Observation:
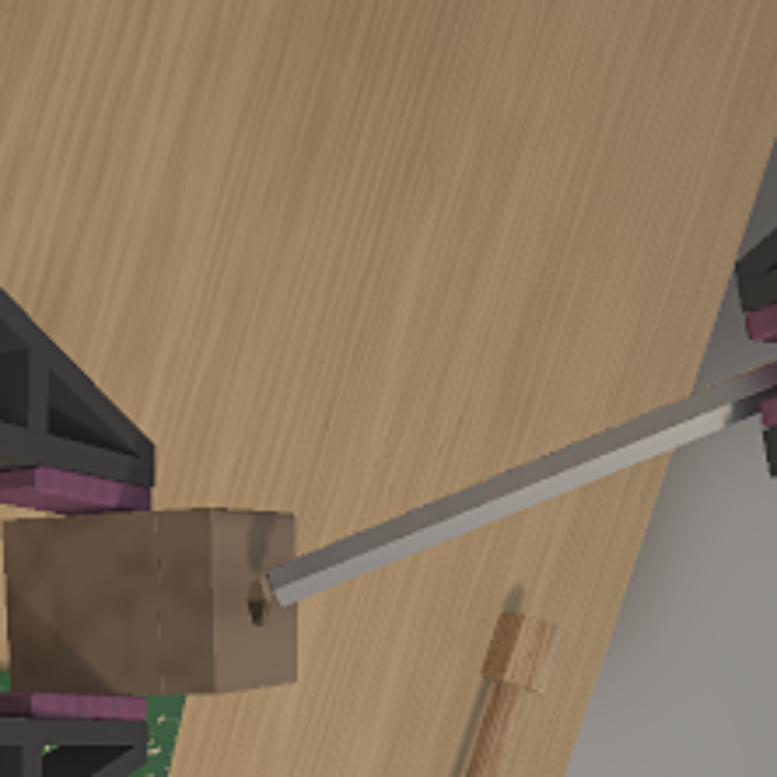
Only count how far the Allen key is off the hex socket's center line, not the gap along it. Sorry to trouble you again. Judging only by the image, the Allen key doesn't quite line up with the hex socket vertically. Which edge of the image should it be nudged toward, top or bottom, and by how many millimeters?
Bottom, 1.0 mm
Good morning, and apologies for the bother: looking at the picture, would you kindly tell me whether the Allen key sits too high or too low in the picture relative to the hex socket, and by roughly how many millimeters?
Too high, by 1.0 mm
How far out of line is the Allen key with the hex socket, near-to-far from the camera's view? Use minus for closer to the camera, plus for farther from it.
-3.1 mm
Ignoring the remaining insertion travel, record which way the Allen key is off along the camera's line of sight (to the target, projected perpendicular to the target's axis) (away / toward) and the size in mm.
Toward, 3.1 mm
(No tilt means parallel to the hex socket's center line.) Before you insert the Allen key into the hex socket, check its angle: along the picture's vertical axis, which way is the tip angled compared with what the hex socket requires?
Down
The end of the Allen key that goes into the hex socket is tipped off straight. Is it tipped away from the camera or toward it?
toward
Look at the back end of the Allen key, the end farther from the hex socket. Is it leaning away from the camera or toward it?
Away
